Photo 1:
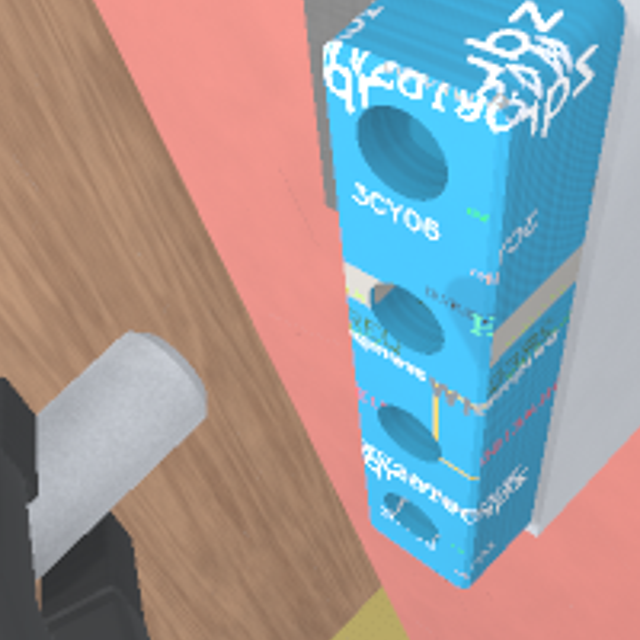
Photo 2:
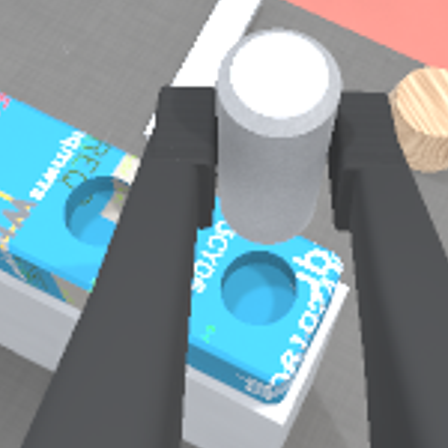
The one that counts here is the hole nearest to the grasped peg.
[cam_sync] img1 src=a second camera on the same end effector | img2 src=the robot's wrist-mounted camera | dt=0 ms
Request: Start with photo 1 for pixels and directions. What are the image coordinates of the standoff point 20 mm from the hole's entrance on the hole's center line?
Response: (310, 239)
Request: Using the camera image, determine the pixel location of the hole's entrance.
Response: (400, 154)
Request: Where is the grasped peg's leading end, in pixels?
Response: (173, 367)
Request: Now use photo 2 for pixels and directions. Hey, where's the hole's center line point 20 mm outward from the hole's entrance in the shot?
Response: (262, 257)
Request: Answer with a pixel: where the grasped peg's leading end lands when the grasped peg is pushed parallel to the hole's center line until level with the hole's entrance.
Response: (259, 287)
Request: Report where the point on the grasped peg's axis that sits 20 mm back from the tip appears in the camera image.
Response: (272, 153)
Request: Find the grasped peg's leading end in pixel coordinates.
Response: (267, 202)
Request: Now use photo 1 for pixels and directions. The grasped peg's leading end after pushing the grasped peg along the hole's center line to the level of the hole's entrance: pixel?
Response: (400, 154)
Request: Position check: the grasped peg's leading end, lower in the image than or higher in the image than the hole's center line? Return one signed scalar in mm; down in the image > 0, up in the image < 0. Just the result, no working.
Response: 0.0
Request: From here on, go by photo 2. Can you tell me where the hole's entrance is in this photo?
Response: (259, 287)
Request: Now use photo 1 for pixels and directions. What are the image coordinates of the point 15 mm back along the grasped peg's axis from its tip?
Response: (98, 439)
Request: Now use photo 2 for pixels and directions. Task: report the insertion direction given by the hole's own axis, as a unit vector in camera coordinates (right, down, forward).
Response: [-0.10, 0.46, 0.88]
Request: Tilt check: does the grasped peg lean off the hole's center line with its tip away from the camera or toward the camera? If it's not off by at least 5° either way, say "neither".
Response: neither
